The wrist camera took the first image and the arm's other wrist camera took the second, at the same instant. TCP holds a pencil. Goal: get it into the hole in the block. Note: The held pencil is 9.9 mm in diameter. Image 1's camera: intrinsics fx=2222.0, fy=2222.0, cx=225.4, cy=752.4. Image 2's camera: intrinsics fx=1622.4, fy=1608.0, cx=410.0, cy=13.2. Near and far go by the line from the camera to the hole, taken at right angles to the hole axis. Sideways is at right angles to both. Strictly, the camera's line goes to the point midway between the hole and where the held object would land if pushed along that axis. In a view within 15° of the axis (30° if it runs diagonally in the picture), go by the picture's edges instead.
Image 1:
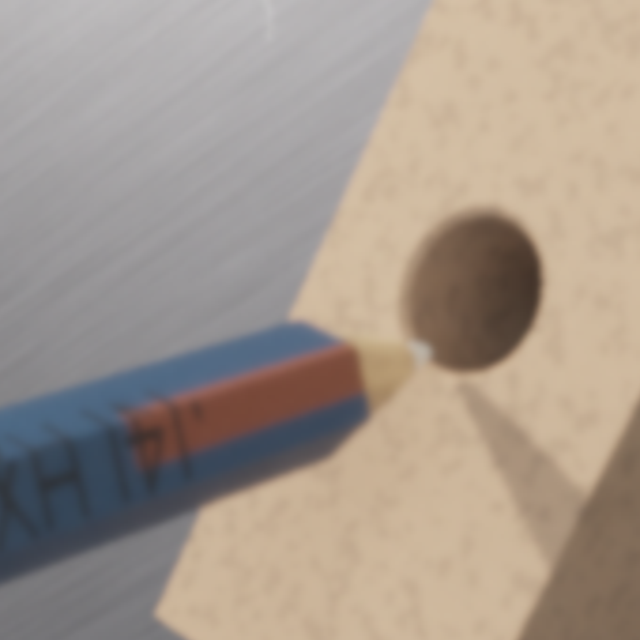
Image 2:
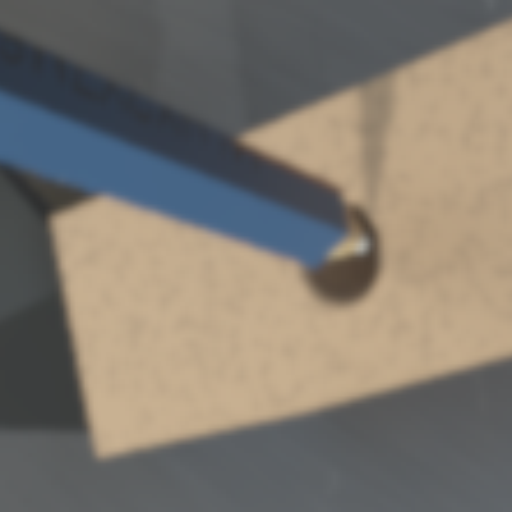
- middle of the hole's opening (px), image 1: (470, 293)
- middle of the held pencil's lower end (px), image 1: (425, 352)
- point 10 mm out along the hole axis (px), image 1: (393, 264)
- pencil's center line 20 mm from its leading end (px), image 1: (260, 408)
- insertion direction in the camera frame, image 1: [0.63, 0.04, 0.78]
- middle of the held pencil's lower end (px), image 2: (362, 243)
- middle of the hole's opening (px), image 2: (337, 251)
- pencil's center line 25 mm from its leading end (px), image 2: (257, 200)
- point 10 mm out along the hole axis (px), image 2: (275, 258)
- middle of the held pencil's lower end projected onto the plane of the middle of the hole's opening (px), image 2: (371, 242)
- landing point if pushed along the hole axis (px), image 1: (436, 356)
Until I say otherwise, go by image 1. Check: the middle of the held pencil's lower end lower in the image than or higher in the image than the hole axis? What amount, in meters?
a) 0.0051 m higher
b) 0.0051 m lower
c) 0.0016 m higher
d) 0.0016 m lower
b
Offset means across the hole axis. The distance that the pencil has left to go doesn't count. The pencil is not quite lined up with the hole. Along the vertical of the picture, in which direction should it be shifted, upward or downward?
Upward
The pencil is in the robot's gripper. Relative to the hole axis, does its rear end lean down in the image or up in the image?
down
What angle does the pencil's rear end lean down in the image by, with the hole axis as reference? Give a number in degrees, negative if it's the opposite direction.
20
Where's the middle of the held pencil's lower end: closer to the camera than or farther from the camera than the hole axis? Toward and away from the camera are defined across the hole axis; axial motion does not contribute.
farther
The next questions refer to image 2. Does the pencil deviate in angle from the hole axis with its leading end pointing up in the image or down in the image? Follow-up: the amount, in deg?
12 degrees down
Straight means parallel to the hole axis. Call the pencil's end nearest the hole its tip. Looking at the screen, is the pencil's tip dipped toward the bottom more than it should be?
Yes
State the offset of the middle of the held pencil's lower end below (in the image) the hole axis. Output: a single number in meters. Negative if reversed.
-0.0006
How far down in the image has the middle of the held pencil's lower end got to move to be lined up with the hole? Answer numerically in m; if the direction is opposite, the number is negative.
0.0006
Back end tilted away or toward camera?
toward
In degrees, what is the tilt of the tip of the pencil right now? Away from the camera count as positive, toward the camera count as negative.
+18°
